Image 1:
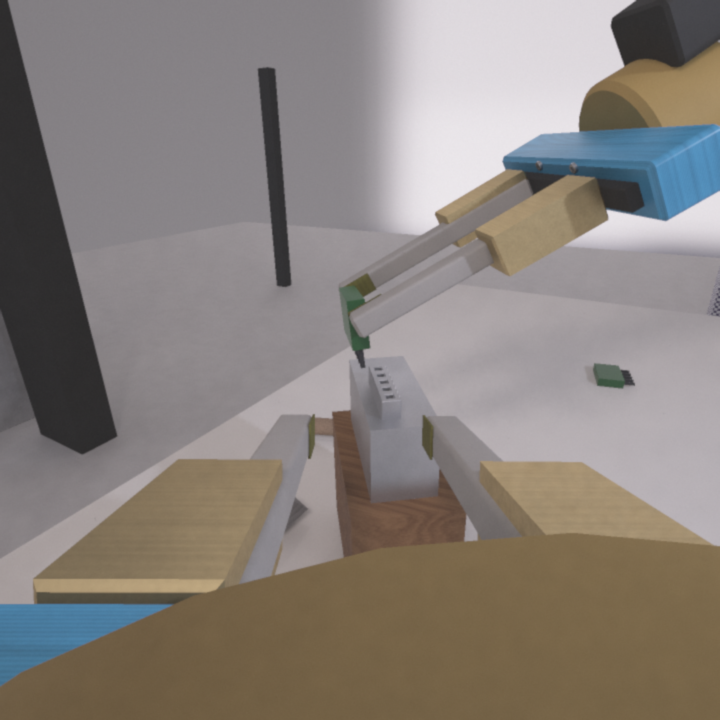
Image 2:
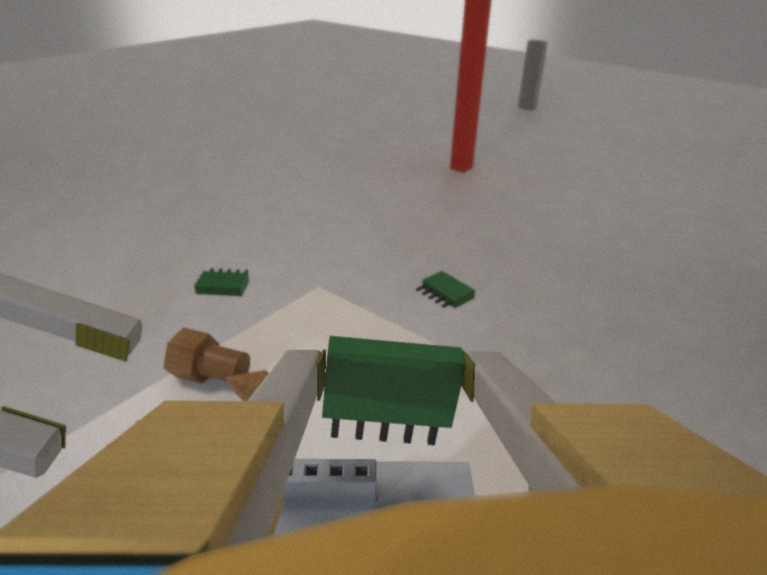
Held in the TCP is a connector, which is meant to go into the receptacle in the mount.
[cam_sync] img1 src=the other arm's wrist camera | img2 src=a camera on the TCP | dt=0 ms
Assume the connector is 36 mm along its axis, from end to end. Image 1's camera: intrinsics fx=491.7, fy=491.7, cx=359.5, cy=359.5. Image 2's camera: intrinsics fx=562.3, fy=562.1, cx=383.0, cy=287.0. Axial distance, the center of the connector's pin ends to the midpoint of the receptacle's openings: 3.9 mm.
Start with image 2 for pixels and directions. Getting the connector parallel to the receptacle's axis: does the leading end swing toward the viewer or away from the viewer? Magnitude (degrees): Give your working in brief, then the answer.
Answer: Leading end at [383, 438]
30 mm back along its center line: [394, 365]
If it were straight, that would be at [384, 370]
The difference has a component of 5.3 px away from the viewer
At about 2.22 px/mm, that's 5.3 / 2.22 = 2.4 mm
Its tail end leans asin(2.4 / 30) = 5° that way, so its leading end points toward the viewer
Final answer: Away, 5°
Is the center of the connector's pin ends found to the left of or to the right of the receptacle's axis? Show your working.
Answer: Leading end at [383, 438], receptacle at [311, 469]
Gap along the axis ≈ 3.9 mm
Pushed straight in, it lands at [382, 447]
Its miss has a component of 72.0 px to the right
Scale that way ≈ 3.08 px/mm
Offset = 72.0 / 3.08 = 23.4 mm
Final answer: Right
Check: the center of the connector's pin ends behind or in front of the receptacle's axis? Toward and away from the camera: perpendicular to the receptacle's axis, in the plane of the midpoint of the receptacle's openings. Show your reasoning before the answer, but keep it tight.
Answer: Image 2: leading end at [383, 438], receptacle at [311, 469]
Image 1: leading end at [358, 358], receptacle at [383, 381]
Let g be the gap along the axis, d the offset away from image 2's camera, and s the offset to the right in image 2
s ≈ 23.4 mm
In image 2 it looks 6.9 mm out along the axis: 0.63 g + 0.77 d - 0.08 s = 6.9
In image 1 it looks 12.7 mm out along the axis: 0.9 g - 0.1 d + 0.43 s = 12.7
Solving: g = 3.8 mm, d = 8.2 mm
Final answer: Behind
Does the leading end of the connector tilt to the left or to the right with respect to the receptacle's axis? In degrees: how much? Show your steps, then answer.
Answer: Leading end at [383, 438]
30 mm back along its center line: [394, 365]
If it were straight, that would be at [384, 370]
The difference has a component of 10.2 px to the right
At about 3.3 px/mm, that's 10.2 / 3.3 = 3.1 mm
Its tail end leans asin(3.1 / 30) = 6° that way, so its leading end points to the left
Final answer: Left, 6°
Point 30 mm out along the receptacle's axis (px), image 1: [383, 325]
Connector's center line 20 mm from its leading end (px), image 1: [354, 322]
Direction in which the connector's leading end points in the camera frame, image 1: [0.12, 0.94, 0.32]
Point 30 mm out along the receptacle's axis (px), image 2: [306, 401]
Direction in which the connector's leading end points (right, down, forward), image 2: [-0.12, 0.88, 0.47]
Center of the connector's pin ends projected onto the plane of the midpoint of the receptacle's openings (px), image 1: [359, 364]
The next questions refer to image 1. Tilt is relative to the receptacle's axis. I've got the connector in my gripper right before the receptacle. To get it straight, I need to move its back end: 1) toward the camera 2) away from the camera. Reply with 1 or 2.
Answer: 1
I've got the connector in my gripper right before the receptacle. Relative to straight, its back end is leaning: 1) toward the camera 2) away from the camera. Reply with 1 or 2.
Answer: 2
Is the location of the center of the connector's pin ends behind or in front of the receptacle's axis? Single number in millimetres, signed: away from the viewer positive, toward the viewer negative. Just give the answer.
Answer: 21.2
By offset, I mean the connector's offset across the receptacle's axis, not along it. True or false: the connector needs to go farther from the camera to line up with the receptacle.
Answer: False
